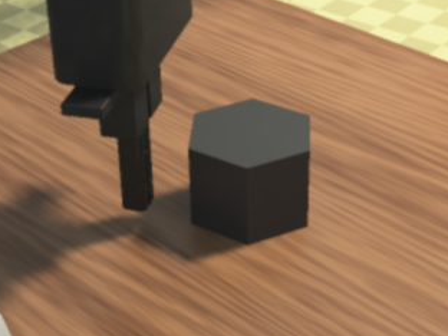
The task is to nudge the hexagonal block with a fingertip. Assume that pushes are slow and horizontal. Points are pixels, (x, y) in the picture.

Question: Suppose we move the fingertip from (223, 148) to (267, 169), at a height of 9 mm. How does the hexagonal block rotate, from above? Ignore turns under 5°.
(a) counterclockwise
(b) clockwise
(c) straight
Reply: b
